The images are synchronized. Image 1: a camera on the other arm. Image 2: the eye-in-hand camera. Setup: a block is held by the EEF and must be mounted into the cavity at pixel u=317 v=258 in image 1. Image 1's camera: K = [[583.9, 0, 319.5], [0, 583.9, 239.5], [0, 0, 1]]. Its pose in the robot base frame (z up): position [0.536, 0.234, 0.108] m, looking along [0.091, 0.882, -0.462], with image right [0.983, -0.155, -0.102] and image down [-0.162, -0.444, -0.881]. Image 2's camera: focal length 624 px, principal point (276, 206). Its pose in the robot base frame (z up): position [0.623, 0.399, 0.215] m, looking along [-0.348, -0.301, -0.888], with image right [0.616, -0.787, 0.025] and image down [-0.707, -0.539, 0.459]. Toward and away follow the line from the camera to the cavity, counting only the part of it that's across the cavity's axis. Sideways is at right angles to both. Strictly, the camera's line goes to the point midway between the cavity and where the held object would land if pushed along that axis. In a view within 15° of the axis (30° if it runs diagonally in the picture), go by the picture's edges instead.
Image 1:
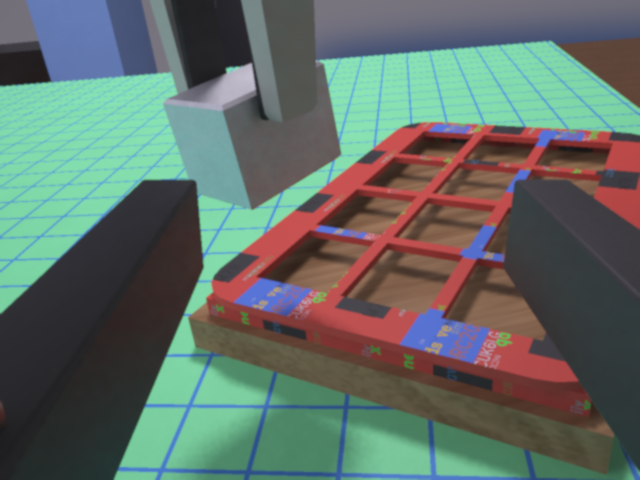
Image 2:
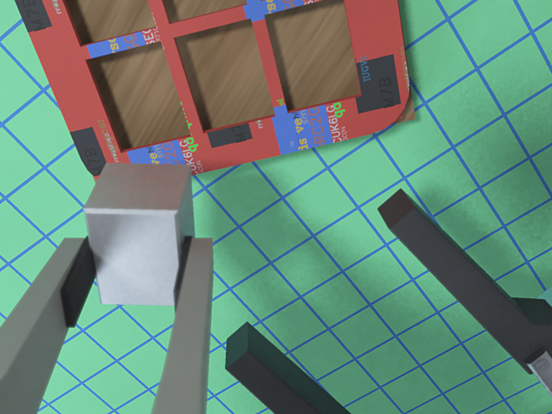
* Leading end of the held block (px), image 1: (268, 176)
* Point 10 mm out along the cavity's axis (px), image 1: (314, 229)
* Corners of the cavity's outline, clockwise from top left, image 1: (255, 277), (309, 229), (375, 240), (327, 292)
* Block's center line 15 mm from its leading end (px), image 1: (253, 119)
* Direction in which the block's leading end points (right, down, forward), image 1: [0.20, 0.85, 0.49]
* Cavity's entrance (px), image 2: (139, 99)
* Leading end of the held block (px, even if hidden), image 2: (154, 209)
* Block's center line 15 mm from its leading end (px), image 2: (143, 239)
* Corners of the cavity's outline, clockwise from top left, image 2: (85, 59), (160, 40), (191, 136), (120, 153)
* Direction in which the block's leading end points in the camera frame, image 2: [0.02, -0.54, 0.84]
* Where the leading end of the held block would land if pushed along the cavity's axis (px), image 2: (170, 159)
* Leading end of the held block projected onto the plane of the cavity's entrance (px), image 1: (287, 297)

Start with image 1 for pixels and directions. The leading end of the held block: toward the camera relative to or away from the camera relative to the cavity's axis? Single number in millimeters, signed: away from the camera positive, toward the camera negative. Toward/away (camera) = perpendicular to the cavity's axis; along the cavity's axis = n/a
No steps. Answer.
-20

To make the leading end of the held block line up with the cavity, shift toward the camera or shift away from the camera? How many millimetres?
20 mm away

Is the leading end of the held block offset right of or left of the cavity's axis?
Left

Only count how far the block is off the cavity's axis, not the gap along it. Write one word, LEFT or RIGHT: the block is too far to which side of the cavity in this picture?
LEFT

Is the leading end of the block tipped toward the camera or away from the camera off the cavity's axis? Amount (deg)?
2 degrees away

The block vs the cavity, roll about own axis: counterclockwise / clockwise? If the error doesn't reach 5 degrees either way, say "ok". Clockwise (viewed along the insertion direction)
Clockwise

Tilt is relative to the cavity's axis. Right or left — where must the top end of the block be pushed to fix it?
It must be pushed to the right.

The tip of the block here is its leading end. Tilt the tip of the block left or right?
Left

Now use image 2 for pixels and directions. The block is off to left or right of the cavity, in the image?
Right

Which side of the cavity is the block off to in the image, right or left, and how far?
Right, 16 mm
